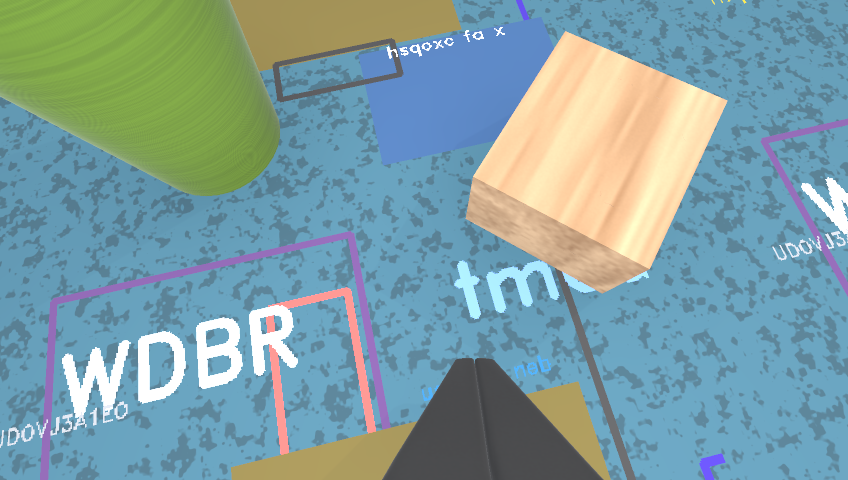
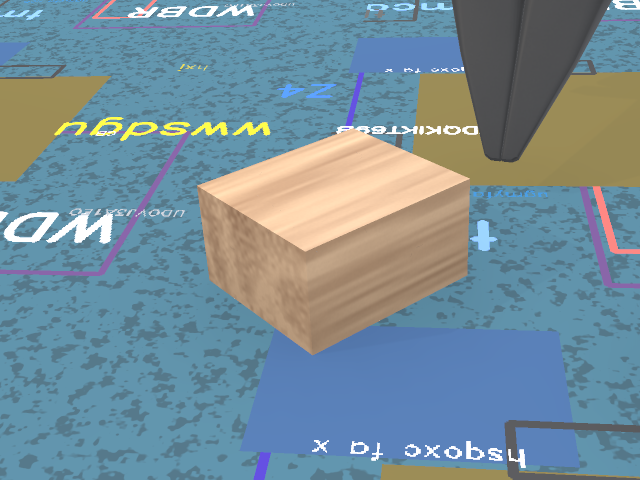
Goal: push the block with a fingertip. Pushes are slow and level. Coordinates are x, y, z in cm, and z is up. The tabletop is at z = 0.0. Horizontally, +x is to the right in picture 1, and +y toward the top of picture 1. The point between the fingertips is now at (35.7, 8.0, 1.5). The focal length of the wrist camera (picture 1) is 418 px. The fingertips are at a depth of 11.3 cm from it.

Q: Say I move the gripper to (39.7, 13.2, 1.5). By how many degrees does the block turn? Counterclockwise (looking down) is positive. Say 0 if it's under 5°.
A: 19

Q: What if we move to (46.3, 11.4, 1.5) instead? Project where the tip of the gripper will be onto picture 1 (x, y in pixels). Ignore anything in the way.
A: (836, 243)

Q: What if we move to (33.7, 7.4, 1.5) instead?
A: (398, 386)
